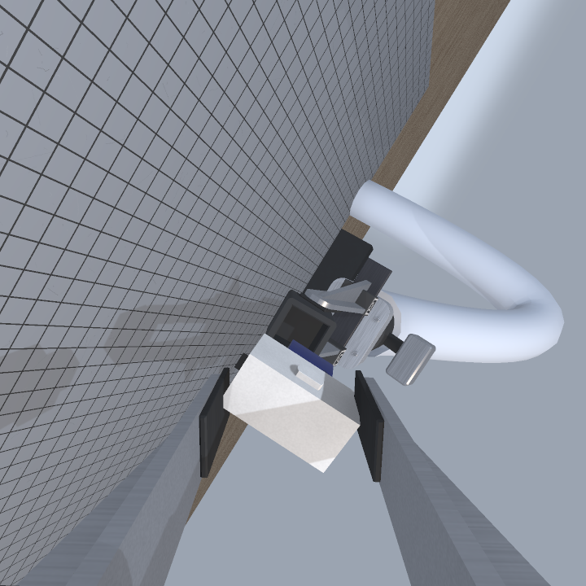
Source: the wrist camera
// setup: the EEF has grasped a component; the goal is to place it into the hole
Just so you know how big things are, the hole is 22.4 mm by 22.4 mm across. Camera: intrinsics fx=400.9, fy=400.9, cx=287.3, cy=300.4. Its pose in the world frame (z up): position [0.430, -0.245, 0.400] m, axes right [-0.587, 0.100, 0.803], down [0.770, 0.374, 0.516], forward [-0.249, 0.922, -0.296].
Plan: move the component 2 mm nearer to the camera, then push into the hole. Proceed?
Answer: Not yet. Swing the component's back end 7° to the right, pivoting on its tip. Then make that move, and push it straight in.
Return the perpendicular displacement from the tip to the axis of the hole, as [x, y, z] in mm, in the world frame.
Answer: [-1.7, -1.3, -1.2]
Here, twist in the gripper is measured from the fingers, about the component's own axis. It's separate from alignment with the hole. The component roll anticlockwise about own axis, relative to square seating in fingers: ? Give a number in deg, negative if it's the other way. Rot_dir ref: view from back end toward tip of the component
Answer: -31
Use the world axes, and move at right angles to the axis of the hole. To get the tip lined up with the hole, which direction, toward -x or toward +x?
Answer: -x
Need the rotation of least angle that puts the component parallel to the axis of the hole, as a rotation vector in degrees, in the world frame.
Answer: [-4, -4, -5]
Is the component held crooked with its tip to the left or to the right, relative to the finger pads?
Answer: right
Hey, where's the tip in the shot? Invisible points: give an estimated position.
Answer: (301, 367)
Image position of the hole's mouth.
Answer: (299, 333)
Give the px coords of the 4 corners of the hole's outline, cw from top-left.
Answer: (292, 305), (328, 326), (307, 361), (271, 341)
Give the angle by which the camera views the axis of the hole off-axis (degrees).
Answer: 15°
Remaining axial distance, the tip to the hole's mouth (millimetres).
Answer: Hard to tell when looking along the axis: roughly 32 to 55 mm. A side view would settle it.
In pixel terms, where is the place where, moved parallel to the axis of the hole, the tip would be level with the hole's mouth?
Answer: (300, 338)
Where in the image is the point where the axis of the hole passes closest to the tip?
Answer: (301, 362)
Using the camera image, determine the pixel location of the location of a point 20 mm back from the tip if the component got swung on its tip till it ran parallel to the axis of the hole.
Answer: (302, 386)
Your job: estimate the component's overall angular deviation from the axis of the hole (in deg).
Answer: 7°
